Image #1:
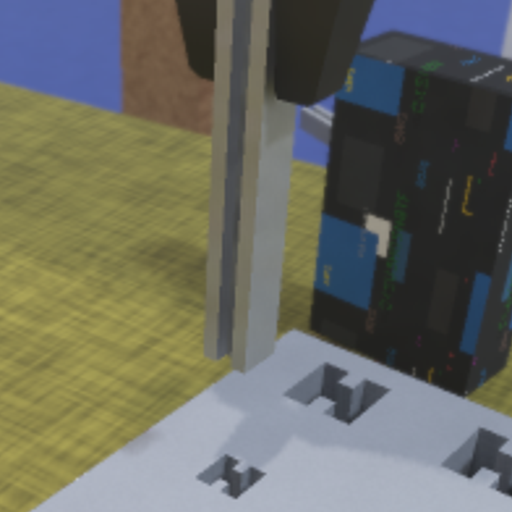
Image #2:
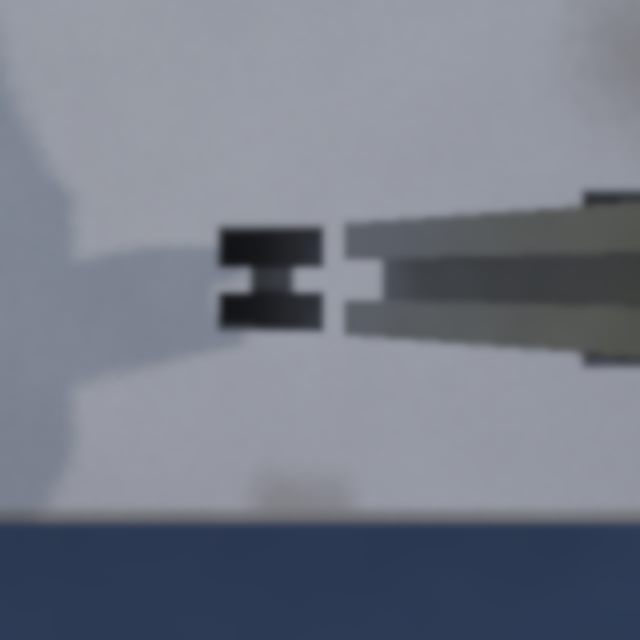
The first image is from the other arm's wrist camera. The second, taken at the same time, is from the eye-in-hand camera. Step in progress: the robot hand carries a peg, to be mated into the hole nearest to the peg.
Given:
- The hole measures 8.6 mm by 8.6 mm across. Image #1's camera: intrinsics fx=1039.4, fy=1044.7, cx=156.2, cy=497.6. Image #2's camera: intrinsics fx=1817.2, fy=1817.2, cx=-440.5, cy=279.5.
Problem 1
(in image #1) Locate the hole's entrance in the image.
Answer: (230, 475)

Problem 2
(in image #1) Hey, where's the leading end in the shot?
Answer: (239, 354)

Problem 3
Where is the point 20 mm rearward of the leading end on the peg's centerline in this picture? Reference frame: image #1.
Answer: (246, 232)

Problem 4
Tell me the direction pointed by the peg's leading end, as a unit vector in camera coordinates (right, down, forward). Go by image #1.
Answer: [-0.01, 0.77, 0.64]

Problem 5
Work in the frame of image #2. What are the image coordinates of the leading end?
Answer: (401, 279)

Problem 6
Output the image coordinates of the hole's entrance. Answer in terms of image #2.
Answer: (271, 279)

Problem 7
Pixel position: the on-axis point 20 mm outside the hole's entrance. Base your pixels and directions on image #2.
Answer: (380, 279)

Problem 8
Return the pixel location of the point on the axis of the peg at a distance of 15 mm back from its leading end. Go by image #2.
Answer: (514, 279)

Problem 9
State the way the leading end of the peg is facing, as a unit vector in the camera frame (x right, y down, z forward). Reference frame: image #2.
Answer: [0.01, 0.00, 1.00]

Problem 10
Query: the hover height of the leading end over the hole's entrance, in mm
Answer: 23.6

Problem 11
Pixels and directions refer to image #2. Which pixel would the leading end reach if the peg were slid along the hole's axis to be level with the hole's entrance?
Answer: (268, 279)

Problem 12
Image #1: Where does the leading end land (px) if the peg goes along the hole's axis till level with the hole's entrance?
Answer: (231, 475)

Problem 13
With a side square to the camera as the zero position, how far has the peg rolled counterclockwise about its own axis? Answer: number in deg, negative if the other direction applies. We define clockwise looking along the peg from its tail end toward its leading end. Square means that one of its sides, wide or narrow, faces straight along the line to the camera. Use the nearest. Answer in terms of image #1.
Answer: -35
